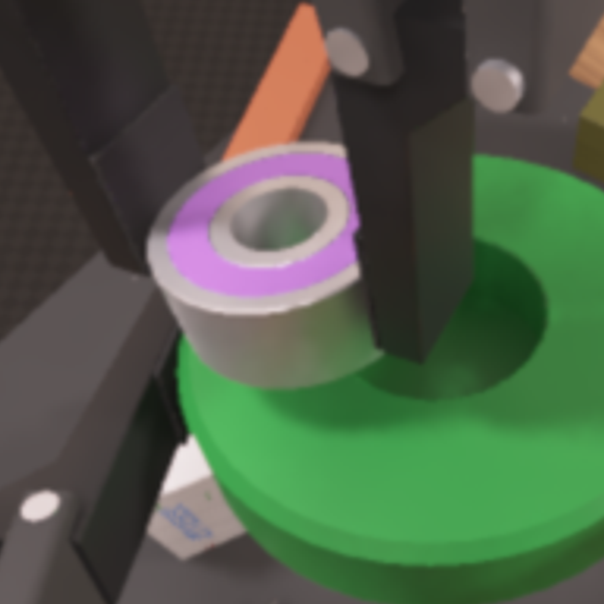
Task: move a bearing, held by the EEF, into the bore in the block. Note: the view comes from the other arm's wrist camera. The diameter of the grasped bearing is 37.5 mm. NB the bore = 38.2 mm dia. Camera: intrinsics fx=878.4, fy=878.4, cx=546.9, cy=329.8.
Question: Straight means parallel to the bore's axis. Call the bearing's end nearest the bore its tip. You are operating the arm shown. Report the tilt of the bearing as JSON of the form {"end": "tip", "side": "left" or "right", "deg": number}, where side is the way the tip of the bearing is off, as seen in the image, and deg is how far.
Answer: {"end": "tip", "side": "right", "deg": 3}
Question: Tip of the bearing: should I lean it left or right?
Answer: Left.
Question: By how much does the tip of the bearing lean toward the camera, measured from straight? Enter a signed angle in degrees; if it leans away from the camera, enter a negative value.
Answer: 3°
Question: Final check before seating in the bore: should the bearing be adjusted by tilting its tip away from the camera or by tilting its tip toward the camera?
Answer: It should be adjusted by tilting its tip 3° away from the camera.
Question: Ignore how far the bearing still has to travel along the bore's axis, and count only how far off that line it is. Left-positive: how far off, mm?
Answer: 21 mm
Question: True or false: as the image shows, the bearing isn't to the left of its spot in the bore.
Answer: False
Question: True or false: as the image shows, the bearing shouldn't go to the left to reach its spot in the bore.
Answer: True
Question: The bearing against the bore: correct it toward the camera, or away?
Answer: away
